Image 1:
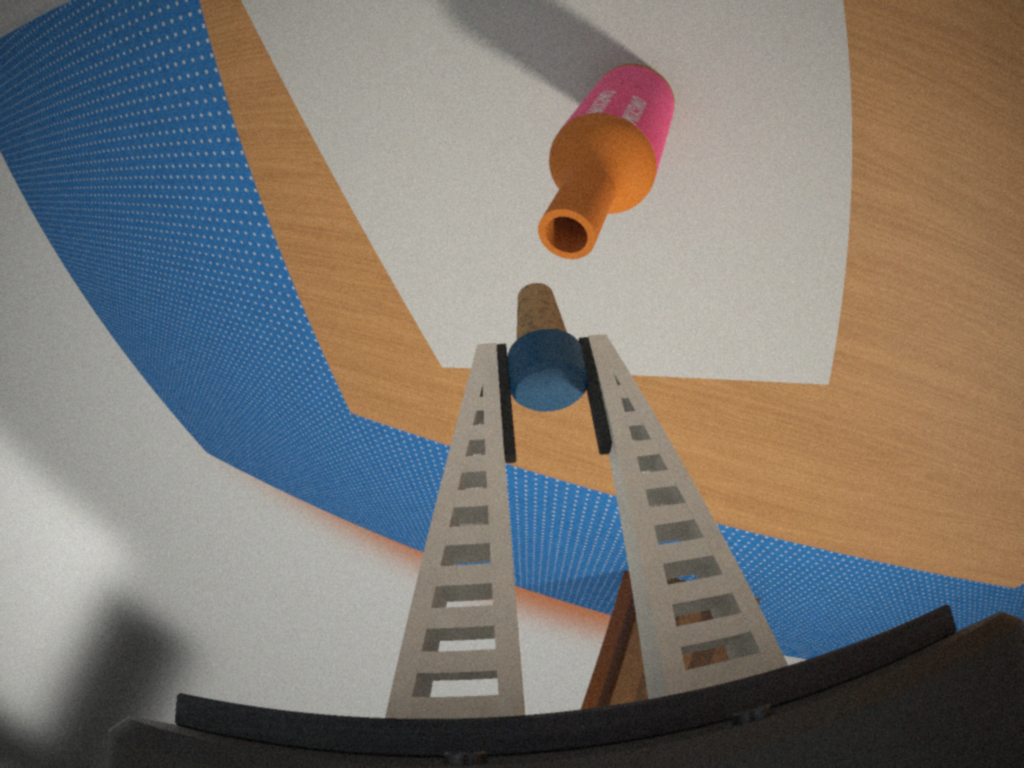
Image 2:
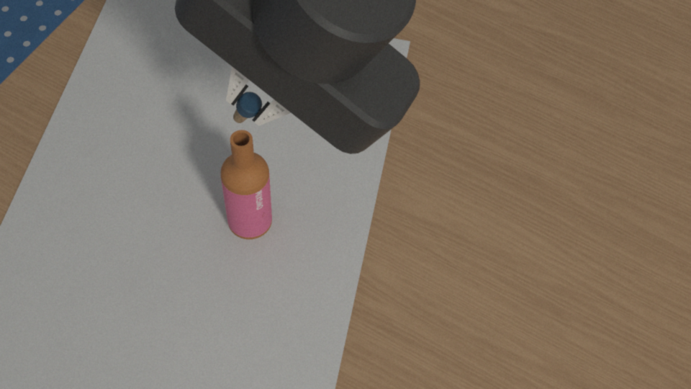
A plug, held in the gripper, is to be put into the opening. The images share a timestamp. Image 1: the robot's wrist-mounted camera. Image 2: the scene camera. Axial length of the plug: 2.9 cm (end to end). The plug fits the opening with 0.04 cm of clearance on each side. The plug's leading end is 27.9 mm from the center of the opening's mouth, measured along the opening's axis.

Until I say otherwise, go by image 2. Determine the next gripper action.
Tilt the plug's tail end 19° left and 15° to the far side, pivoting on its tip. Then slide it straight in.
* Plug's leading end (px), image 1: (535, 296)
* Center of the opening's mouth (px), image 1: (566, 235)
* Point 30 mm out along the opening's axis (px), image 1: (532, 301)
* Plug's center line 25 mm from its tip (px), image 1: (547, 374)
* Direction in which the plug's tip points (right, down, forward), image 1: [-0.07, -0.77, 0.63]
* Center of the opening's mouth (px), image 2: (241, 139)
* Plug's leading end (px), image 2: (238, 117)
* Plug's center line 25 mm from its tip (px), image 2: (249, 104)
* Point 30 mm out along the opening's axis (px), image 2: (238, 115)
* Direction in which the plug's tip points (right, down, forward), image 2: [-0.40, 0.29, 0.87]
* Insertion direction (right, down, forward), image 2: [-0.04, 0.51, 0.86]
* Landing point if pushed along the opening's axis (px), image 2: (241, 139)
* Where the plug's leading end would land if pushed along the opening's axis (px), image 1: (566, 235)

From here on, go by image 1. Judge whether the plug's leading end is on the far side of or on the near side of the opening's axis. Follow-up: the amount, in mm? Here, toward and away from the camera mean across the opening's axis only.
Far side, 0.1 mm

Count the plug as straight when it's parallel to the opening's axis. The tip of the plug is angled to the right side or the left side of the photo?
It is angled to the left side.

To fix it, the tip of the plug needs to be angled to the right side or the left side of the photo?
It needs to be angled to the right side.
